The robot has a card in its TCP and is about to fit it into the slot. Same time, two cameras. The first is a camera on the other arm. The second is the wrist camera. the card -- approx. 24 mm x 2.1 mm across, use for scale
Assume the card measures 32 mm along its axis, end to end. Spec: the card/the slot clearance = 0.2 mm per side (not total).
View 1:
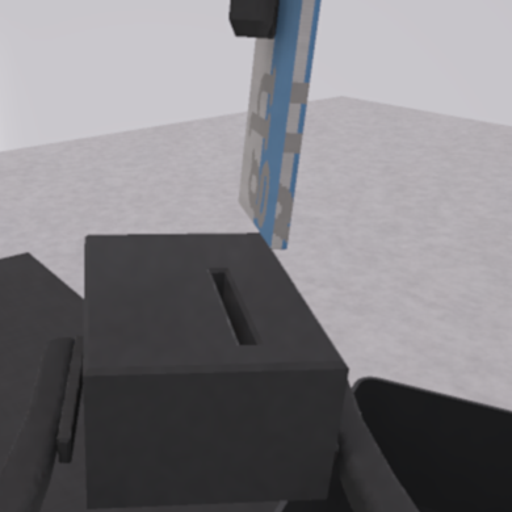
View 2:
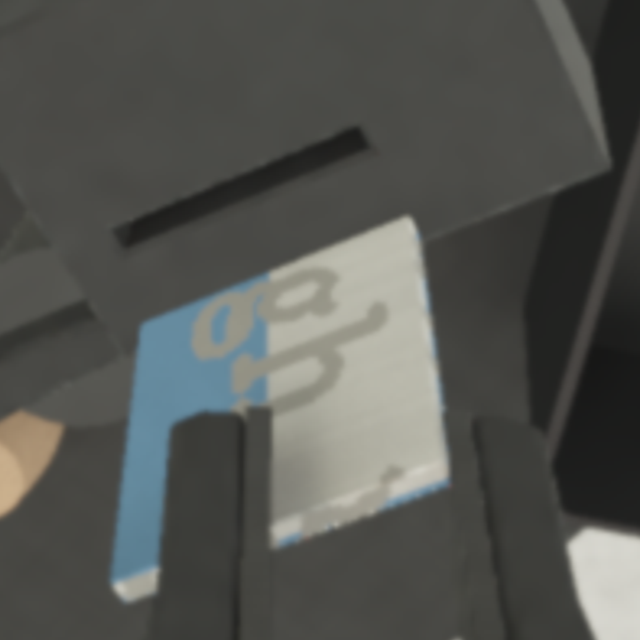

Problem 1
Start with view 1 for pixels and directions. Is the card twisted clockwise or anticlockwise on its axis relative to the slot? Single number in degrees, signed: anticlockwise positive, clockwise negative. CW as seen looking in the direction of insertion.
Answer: -2
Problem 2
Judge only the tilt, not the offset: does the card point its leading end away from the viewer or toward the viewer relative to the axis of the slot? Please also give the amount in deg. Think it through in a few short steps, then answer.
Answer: Leading end at (259, 224)
20 mm back along its center line: (277, 77)
If it were straight, that would be at (273, 78)
The difference has a component of 1.5 px away from the viewer
At about 1.07 px/mm, that's 1.5 / 1.07 = 1.4 mm
Its rear end leans asin(1.4 / 20) = 4° that way, so its leading end points toward the viewer
Final answer: toward, 4°
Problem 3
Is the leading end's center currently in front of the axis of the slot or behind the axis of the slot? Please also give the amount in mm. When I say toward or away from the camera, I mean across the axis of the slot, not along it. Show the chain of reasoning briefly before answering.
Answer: View 1: leading end at (259, 224), slot at (232, 302)
View 2: leading end at (277, 280), slot at (237, 192)
Let g be the gap along the axis, d the offset away from view 1's camera, and s the offset to the right in view 1
s ≈ 3.0 mm
In view 1 it looks 11.4 mm out along the axis: 0.9 g + 0.43 d - 0.01 s = 11.4
In view 2 it looks 4.6 mm across the axis (right is positive): 0.92 d + 0.4 s = 4.6
Solving: g = 10.9 mm, d = 3.7 mm
Final answer: behind, 3.7 mm
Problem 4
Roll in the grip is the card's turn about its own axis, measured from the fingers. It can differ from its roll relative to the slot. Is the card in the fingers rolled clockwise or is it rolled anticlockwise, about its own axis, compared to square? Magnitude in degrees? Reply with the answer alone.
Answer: anticlockwise, 27°
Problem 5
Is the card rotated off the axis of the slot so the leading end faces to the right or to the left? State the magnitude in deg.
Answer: left, 1°
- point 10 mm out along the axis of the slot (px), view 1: (237, 237)
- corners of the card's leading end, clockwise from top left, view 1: (237, 203), (250, 203), (287, 250), (270, 249)
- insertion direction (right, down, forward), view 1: [-0.02, 0.89, 0.45]
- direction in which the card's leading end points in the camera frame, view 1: [-0.05, 0.92, 0.39]
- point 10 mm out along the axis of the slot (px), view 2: (226, 250)
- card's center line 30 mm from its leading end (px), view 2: (278, 515)
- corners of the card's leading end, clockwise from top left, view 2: (141, 323), (408, 215), (418, 235), (153, 342)
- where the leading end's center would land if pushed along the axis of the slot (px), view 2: (286, 215)
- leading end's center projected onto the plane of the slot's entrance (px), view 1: (253, 293)
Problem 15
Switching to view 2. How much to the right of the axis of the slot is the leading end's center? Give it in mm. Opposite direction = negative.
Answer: +4.6
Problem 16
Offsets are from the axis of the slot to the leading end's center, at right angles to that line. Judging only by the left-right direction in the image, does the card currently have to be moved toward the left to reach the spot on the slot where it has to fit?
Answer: Yes
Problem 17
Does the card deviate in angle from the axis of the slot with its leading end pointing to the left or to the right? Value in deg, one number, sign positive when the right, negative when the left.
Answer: -4
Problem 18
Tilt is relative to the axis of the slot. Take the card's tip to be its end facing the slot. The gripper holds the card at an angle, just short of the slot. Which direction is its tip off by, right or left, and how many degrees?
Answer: Left, 4 degrees
